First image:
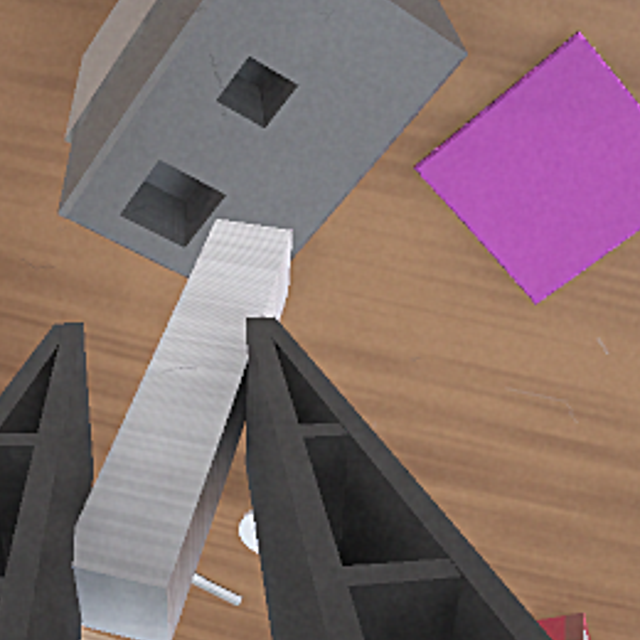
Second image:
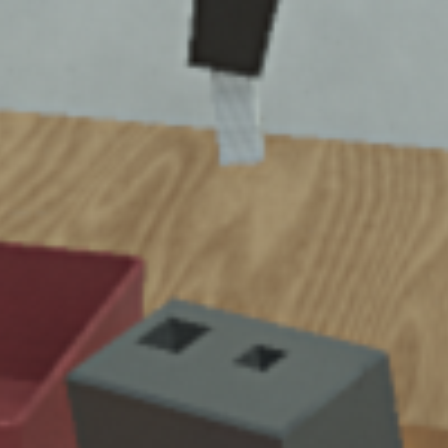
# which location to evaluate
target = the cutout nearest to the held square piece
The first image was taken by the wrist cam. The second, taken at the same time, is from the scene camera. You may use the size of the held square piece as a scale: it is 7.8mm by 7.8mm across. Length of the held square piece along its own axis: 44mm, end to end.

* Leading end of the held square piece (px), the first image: (252, 256)
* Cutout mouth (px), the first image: (257, 93)
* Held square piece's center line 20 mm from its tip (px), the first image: (201, 387)
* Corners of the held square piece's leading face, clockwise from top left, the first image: (216, 218), (292, 230), (288, 292), (215, 280)
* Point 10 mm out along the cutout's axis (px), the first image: (261, 128)
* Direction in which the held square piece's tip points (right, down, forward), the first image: [0.26, -0.59, 0.77]
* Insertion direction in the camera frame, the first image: [-0.01, -0.62, 0.78]
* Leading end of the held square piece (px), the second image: (243, 160)
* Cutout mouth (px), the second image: (260, 357)
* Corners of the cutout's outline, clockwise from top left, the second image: (231, 363), (256, 343), (289, 352), (264, 371)
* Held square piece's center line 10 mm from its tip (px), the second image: (237, 108)
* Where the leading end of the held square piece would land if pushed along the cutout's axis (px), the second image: (275, 349)
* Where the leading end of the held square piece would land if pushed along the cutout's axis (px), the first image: (238, 74)
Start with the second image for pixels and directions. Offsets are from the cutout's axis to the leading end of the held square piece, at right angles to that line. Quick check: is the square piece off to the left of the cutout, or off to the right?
It's off to the right.
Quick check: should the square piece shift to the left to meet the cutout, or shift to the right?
It should shift to the left.
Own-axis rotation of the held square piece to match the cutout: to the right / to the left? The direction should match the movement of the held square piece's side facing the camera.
Left
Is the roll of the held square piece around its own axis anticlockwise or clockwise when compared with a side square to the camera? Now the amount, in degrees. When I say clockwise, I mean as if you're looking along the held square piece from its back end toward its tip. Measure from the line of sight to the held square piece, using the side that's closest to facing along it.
Can't tell exactly from this view: probably between 39° clockwise and 13° anticlockwise. I'd look again from closer, or from another side.
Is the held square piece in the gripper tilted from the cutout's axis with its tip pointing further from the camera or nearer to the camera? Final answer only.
Nearer
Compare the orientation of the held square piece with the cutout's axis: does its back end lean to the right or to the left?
Right
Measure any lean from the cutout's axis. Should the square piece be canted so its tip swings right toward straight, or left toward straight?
Right
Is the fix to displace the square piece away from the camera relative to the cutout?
No
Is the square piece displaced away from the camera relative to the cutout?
Yes
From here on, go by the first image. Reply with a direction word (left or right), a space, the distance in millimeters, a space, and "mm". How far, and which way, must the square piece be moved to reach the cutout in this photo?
right 2 mm
